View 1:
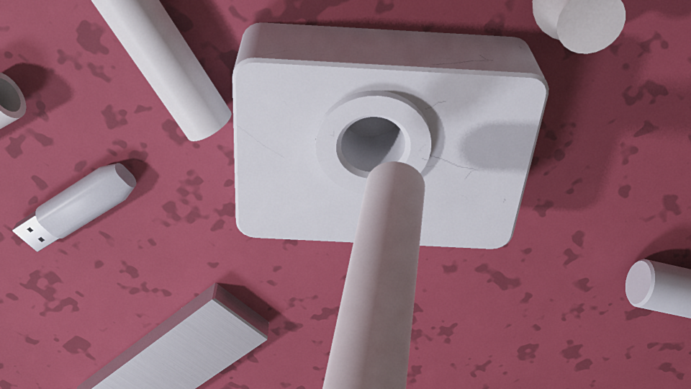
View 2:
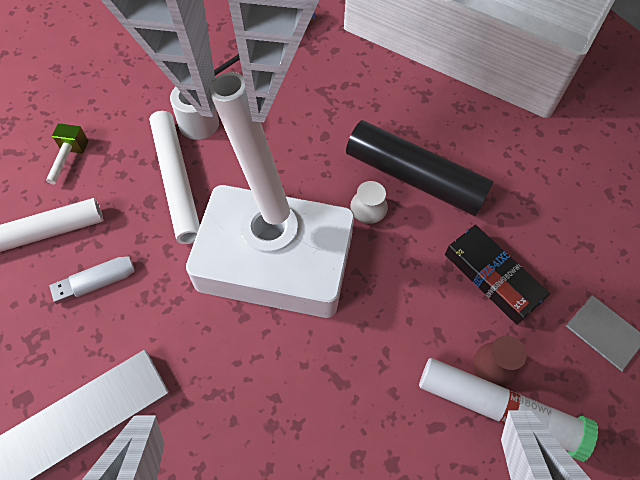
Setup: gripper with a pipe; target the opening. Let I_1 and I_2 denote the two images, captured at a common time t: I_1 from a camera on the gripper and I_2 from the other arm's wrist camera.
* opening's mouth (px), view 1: (373, 147)
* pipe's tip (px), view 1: (395, 186)
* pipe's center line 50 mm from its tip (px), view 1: (375, 317)
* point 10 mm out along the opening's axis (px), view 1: (374, 166)
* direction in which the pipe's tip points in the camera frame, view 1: [0.15, -0.58, 0.80]
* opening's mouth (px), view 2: (269, 225)
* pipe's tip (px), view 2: (276, 212)
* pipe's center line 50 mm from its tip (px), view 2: (255, 158)
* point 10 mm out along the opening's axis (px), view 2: (268, 216)
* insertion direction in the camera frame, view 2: [-0.02, 0.48, 0.88]
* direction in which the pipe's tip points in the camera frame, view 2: [0.13, 0.49, 0.86]
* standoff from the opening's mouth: 18.2 mm
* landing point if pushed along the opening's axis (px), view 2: (277, 227)
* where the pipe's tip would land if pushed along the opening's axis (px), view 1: (391, 150)
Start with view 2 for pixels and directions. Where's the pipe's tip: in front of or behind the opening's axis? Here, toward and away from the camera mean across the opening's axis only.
in front
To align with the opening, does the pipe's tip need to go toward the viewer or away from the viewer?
away
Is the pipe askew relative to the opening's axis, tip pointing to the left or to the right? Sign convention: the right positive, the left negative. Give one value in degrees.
+8.3
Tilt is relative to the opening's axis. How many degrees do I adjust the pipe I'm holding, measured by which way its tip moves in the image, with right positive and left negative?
-8.3°
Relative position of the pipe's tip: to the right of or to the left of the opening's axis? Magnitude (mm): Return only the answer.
right, 4.8 mm
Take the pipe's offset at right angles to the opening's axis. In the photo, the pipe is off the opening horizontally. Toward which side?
The right side
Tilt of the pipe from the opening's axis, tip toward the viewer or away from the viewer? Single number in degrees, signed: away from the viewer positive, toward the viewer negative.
-2.0
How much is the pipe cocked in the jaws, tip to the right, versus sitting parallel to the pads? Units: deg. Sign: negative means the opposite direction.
+8.6
